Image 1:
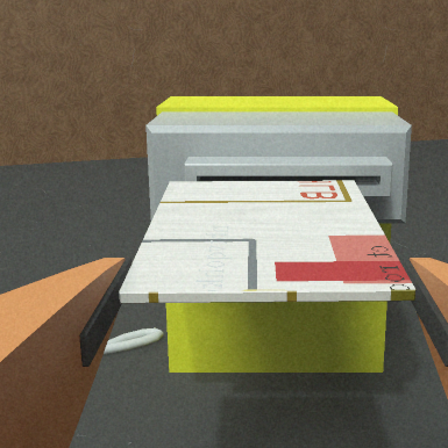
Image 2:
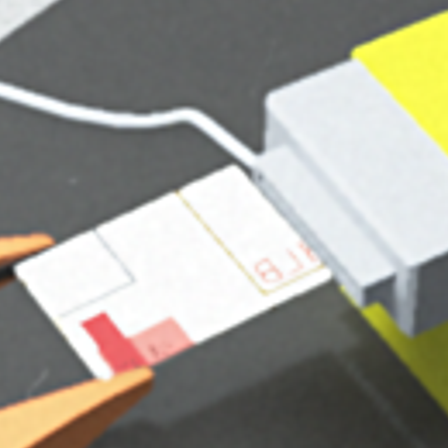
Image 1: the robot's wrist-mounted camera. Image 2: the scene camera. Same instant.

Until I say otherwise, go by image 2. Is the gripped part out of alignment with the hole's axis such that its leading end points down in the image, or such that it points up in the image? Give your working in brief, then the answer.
Leading end at (282, 221)
50 mm back along its center line: (123, 297)
If it were straight, that would be at (121, 290)
The difference has a component of 7.3 px down in the image
At about 3.8 px/mm, that's 7.3 / 3.8 = 1.9 mm
Its back end leans asin(1.9 / 50) = 2° that way, so its leading end points up in the image
=> Up
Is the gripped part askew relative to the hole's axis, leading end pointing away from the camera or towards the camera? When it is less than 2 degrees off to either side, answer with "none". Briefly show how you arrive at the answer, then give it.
If it were straight, the gripped part would be seen about 68° from end-on
It's seen about 68° from end-on
Its back end leans 68 - 68 = 0°
=> none
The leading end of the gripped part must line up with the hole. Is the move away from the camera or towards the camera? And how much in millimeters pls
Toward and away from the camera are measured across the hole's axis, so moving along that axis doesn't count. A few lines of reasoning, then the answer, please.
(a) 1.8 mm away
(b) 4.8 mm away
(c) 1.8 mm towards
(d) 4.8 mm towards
Image 2: leading end at (282, 221), hole at (306, 233)
Image 1: leading end at (262, 184), hole at (288, 180)
Let g be the gap along the axis, d the offset away from image 2's camera, and s the offset downward in image 2
s ≈ -5.2 mm
In image 2 it looks 4.7 mm out along the axis: 0.92 g + 0.39 d = 4.7
In image 1 it looks -7.0 mm across the axis (right is positive): -0.74 d + 0.67 s = -7.0
Solving: g = 3.1 mm, d = 4.8 mm
=> d
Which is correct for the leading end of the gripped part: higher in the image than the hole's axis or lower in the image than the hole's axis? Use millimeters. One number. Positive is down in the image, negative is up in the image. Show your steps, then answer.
Leading end at (282, 221), hole at (306, 233)
Gap along the axis ≈ 3.1 mm
Pushed straight in, it lands at (292, 217)
Its miss has a component of 19.4 px up in the image
Scale that way ≈ 3.7 px/mm
Offset = 19.4 / 3.7 = 5.2 mm
=> -5.2
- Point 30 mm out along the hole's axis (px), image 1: (292, 211)
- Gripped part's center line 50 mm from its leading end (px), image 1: (265, 254)
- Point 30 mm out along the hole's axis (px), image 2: (210, 274)
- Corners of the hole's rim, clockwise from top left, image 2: (258, 174), (355, 287), (355, 294), (258, 181)
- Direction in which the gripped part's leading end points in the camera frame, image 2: [0.84, -0.44, 0.32]
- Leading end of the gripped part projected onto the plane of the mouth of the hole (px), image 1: (262, 181)
